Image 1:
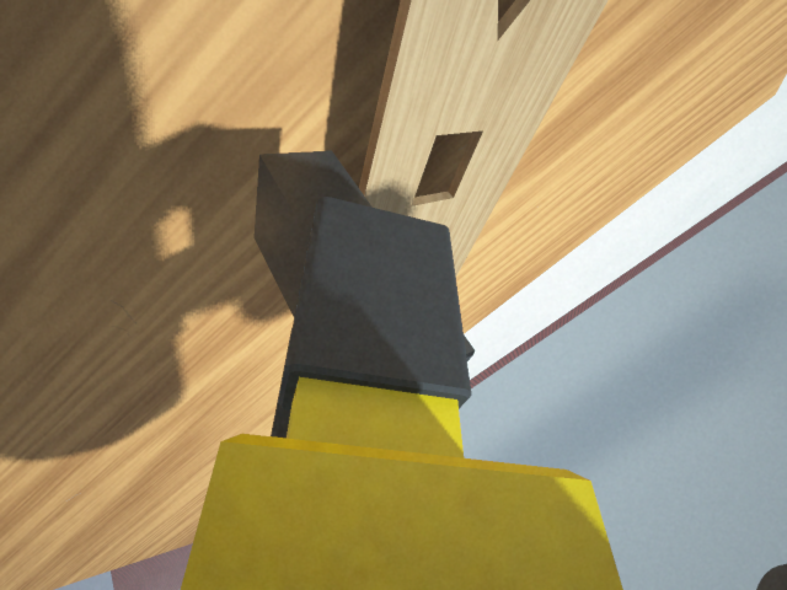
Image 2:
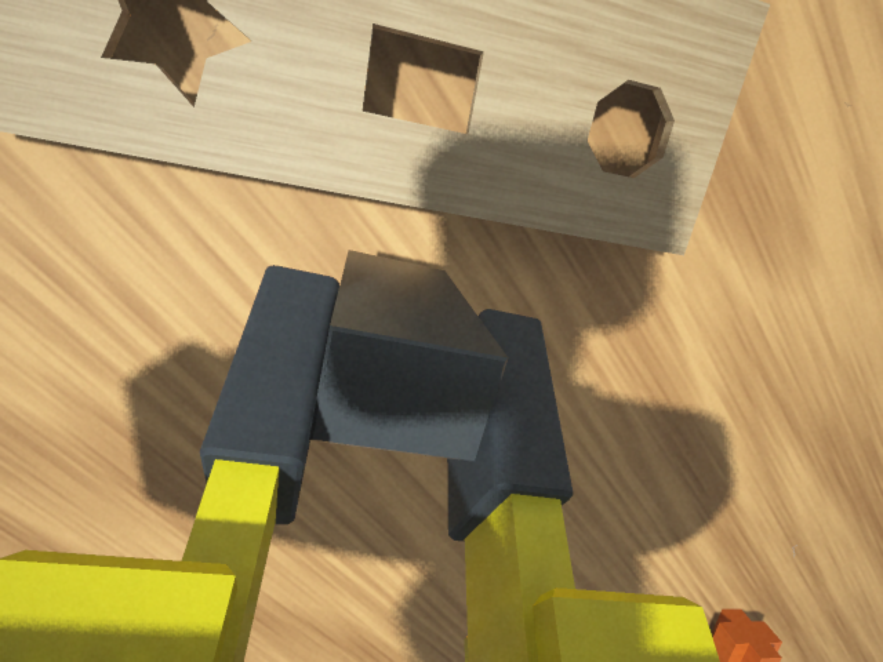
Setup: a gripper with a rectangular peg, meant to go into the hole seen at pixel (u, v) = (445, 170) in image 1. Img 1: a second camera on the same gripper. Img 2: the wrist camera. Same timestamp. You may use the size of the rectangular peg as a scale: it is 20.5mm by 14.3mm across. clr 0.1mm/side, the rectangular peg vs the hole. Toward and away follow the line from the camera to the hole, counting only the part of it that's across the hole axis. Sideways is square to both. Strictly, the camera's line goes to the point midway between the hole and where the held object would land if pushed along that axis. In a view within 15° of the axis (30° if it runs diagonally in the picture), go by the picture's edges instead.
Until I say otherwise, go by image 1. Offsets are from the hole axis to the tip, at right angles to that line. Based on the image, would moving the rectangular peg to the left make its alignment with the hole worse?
Yes

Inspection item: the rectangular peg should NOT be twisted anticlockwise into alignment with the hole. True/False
False

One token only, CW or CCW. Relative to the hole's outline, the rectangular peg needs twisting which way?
CCW

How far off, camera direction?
27 mm too close to the camera.

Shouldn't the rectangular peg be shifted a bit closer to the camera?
No

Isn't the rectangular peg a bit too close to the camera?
Yes
